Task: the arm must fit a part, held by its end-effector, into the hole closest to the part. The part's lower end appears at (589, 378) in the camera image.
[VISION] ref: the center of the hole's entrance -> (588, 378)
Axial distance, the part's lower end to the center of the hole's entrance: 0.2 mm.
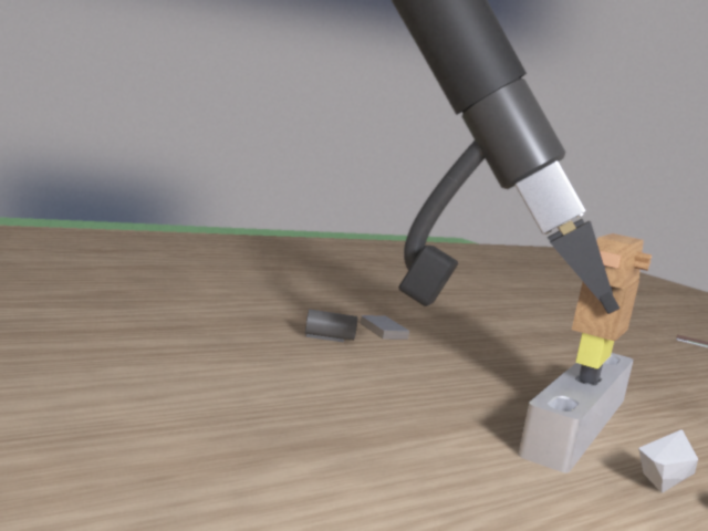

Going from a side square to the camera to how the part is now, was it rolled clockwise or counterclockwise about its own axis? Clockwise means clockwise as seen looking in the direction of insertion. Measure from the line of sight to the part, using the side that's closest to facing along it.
Clockwise
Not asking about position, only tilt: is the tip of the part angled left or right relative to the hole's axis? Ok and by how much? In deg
0°
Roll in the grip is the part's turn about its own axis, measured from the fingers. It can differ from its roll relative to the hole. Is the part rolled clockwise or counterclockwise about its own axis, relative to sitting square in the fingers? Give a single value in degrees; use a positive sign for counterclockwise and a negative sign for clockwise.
-16
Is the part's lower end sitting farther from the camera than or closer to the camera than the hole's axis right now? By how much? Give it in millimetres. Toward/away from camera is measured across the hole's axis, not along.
Can't tell exactly from this view: probably between 9.0 mm closer and 3.0 mm farther. I'd look again from closer, or from another side.
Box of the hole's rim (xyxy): [576, 373, 600, 384]
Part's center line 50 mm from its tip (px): (605, 306)
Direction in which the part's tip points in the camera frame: [-0.16, 0.97, 0.19]
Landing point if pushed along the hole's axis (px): (588, 379)
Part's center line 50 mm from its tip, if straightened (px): (605, 306)
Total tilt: 0°
